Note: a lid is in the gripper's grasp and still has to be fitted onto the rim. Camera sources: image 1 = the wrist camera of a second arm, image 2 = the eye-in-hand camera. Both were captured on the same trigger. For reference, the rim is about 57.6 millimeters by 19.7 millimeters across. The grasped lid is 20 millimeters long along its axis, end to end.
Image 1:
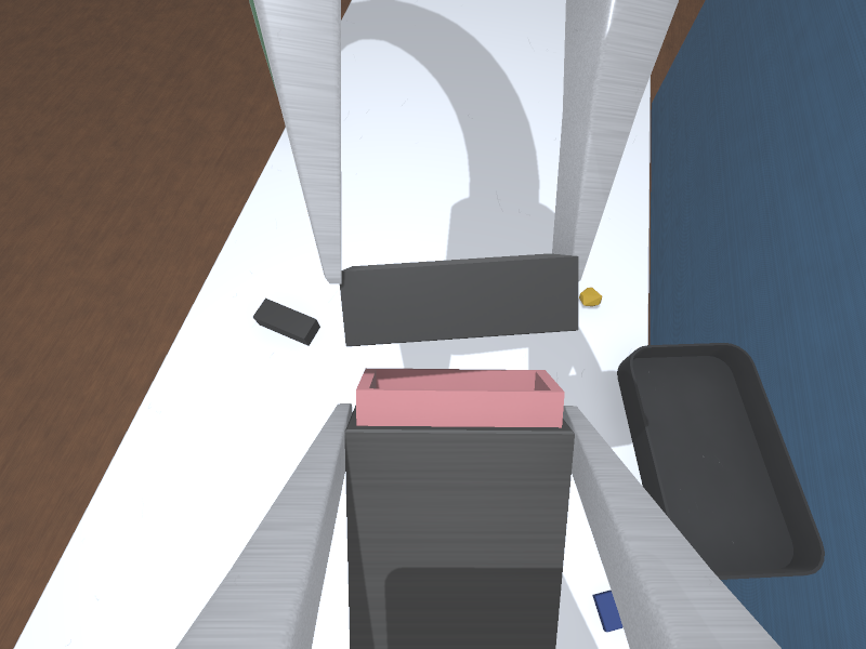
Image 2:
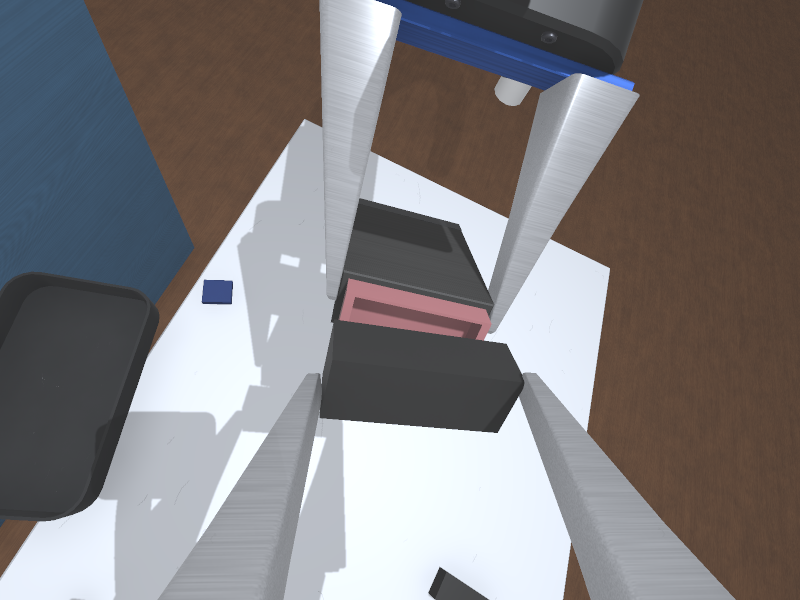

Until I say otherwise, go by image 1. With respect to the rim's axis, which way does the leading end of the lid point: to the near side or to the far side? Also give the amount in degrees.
0°
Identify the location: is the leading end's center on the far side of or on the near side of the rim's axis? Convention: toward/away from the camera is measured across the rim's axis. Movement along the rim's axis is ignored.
far side
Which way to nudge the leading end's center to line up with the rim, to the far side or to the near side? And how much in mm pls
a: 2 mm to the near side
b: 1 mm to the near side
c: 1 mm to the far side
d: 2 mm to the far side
a
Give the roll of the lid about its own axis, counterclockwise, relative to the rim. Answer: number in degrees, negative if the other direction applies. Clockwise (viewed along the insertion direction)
1
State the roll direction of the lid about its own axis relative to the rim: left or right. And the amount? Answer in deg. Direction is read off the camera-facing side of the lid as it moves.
1° right
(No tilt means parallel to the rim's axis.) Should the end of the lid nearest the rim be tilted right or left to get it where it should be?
left
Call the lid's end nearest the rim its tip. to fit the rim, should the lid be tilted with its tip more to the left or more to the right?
left
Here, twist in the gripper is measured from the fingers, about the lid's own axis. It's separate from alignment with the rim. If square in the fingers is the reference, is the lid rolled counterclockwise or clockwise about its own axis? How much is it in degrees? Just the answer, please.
14° clockwise
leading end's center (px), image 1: (458, 329)
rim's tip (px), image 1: (458, 379)
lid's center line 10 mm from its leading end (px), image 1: (456, 296)
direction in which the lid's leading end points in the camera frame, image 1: [0.06, 0.98, 0.18]
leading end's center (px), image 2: (414, 358)
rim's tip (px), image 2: (413, 329)
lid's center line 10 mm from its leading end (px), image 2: (419, 378)
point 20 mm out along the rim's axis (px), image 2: (417, 363)
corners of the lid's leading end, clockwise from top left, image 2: (334, 318), (506, 343), (481, 391), (322, 373)
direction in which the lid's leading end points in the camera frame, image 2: [-0.11, -0.55, 0.83]
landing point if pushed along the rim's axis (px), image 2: (412, 334)
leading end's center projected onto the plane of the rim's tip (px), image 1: (457, 376)
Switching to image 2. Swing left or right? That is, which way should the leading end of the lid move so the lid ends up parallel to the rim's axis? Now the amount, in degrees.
4° right
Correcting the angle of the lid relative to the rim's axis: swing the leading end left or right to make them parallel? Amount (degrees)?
4° right
